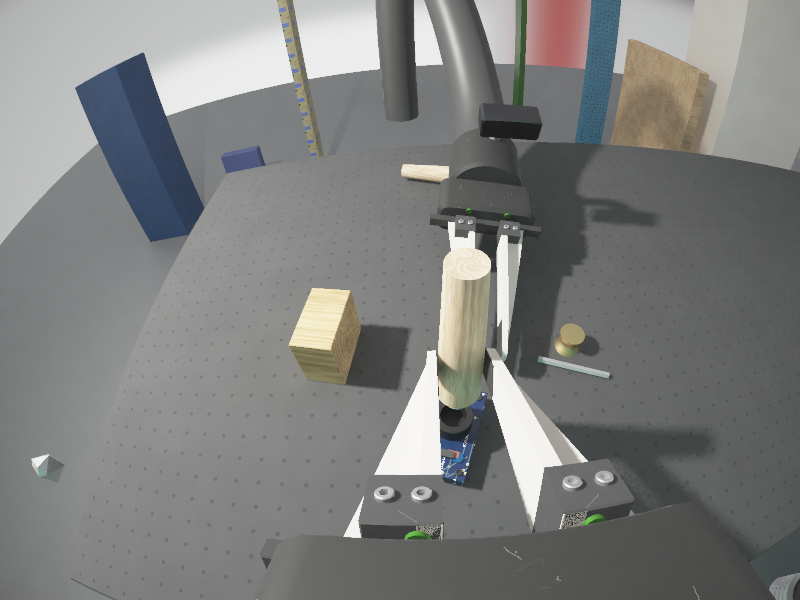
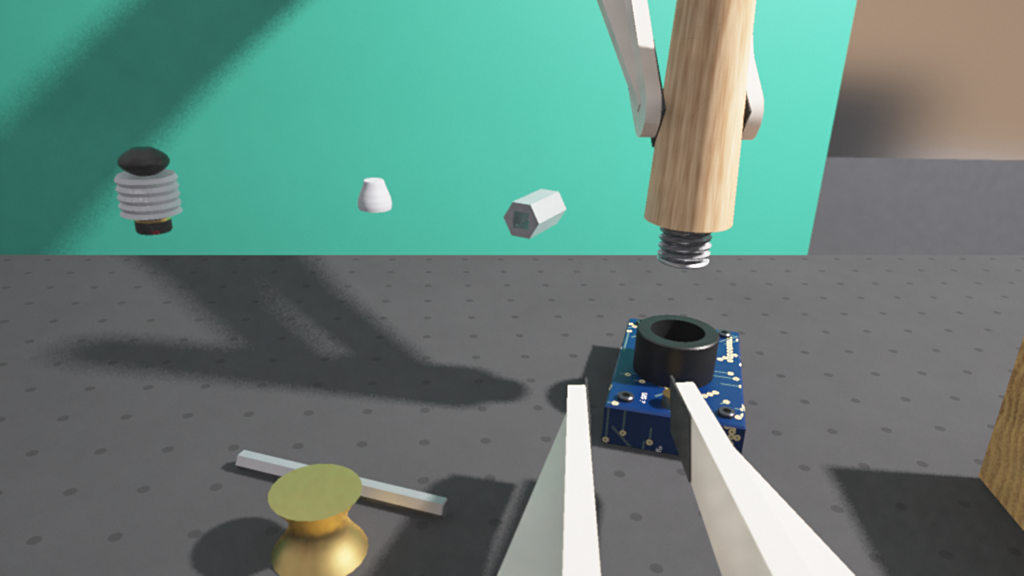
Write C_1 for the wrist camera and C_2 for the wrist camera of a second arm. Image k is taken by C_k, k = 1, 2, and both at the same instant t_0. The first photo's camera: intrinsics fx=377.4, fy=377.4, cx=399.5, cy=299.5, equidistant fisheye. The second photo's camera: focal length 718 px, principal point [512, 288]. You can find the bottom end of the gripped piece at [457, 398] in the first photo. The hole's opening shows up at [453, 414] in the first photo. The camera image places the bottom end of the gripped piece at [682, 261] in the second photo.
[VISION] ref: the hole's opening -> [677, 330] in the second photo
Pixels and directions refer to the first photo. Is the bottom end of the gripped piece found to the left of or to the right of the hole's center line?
right
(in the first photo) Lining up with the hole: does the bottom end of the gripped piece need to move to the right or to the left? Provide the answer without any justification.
left
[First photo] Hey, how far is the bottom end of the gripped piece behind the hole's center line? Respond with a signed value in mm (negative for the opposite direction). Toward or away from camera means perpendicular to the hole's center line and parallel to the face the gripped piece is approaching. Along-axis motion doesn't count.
0
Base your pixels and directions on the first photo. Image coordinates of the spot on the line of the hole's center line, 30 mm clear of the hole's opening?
[455, 393]
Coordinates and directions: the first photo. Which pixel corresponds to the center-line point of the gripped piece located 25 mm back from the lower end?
[459, 377]
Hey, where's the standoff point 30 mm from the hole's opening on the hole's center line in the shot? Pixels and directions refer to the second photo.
[689, 240]
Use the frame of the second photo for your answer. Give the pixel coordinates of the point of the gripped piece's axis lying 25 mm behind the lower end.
[692, 180]
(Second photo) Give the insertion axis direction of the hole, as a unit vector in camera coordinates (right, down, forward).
[-0.03, 0.93, 0.37]
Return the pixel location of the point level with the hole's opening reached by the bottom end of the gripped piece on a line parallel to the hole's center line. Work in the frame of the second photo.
[673, 330]
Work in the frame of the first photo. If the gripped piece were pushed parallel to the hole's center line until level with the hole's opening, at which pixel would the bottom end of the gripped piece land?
[455, 414]
